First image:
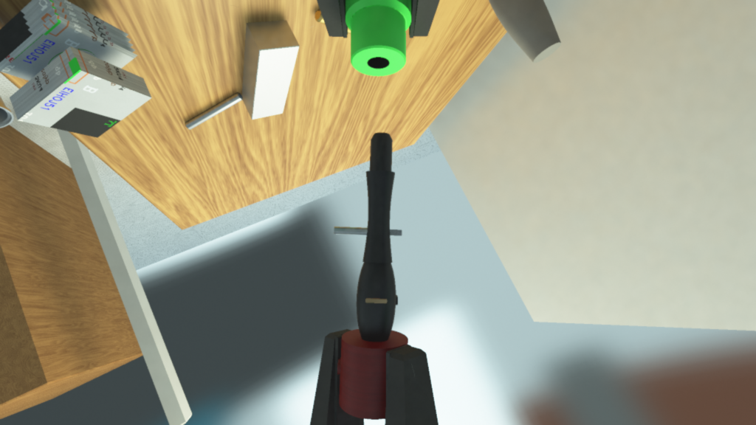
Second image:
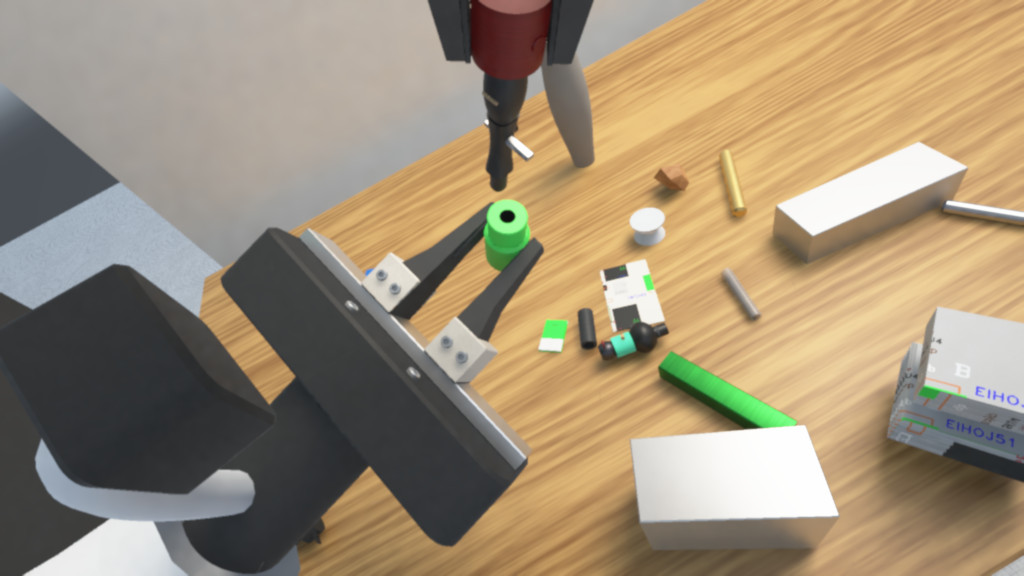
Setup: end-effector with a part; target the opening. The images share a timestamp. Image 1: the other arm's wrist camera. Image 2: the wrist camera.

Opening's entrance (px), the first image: [378, 63]
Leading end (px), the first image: [381, 134]
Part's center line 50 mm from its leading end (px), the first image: [374, 337]
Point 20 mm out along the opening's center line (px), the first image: [378, 135]
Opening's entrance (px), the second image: [507, 216]
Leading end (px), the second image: [498, 186]
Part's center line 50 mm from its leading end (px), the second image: [507, 52]
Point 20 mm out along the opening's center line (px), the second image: [508, 183]
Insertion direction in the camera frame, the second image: [-0.02, 0.39, 0.92]
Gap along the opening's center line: 21.1 mm
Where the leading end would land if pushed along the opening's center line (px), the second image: [498, 221]
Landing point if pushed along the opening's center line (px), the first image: [381, 55]
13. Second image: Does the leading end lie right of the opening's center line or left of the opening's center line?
Left
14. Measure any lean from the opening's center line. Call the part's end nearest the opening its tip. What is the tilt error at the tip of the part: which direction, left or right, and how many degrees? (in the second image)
Left, 3°
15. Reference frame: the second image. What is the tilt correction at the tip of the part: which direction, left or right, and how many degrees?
Right, 3°
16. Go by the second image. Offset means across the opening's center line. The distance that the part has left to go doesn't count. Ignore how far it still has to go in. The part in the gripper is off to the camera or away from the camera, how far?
To the camera, 2.0 mm.
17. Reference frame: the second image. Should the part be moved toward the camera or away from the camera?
away from the camera
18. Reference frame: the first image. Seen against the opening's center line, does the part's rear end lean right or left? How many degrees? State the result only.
Left, 2°
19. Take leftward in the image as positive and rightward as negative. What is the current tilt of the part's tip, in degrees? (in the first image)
-2°
